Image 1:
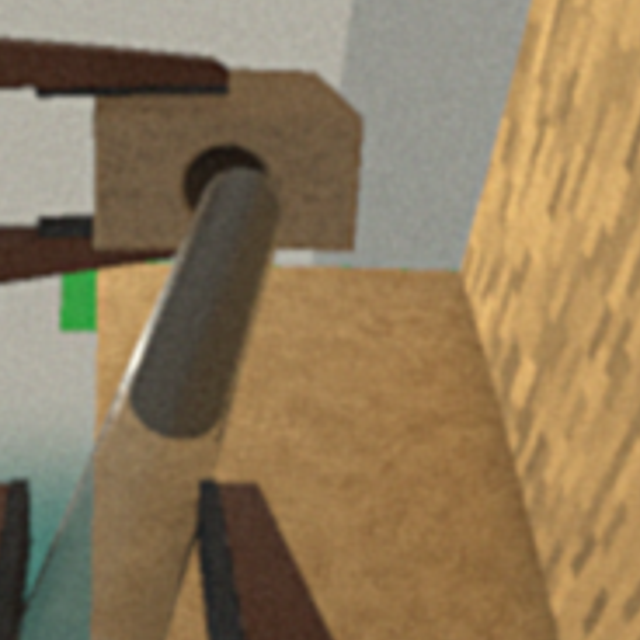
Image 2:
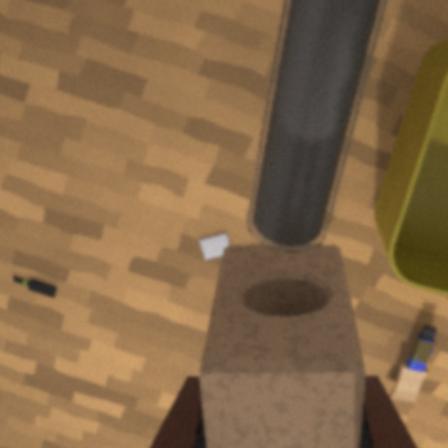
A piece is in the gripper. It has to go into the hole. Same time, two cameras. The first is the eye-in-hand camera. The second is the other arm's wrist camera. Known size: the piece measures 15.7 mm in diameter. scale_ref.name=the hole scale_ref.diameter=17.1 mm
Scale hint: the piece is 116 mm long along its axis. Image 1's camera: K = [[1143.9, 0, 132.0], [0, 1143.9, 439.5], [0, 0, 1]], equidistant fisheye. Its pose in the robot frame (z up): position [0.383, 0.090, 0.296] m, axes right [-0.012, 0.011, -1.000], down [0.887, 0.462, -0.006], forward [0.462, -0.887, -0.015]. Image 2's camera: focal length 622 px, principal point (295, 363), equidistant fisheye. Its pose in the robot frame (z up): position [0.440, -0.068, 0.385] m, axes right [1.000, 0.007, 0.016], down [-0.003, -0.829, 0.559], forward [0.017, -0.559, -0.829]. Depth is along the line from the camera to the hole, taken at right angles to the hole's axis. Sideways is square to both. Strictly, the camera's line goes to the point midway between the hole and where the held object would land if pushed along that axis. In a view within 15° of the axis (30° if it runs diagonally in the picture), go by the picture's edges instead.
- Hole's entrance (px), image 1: (227, 187)
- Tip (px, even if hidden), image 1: (245, 206)
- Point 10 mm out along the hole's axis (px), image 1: (232, 201)
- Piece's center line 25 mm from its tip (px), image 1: (223, 268)
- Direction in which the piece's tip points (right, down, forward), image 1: [0.23, -0.59, 0.78]
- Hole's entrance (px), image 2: (285, 292)
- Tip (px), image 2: (285, 230)
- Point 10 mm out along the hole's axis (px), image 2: (285, 246)
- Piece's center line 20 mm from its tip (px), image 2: (304, 140)
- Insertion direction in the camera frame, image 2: [-0.01, 0.83, 0.56]
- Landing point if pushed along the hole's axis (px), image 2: (285, 287)
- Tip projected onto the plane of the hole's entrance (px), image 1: (238, 188)

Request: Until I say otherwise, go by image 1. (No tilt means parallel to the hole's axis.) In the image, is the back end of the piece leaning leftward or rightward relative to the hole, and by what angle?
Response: Leftward, 17°

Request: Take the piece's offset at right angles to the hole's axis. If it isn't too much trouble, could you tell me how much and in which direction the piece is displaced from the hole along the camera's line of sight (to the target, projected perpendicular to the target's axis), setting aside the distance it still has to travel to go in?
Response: 1 mm away from the camera

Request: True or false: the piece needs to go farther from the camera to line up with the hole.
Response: False

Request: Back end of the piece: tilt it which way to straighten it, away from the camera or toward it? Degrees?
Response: Toward the camera, 4°

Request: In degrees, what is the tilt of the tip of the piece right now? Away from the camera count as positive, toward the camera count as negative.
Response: -4°
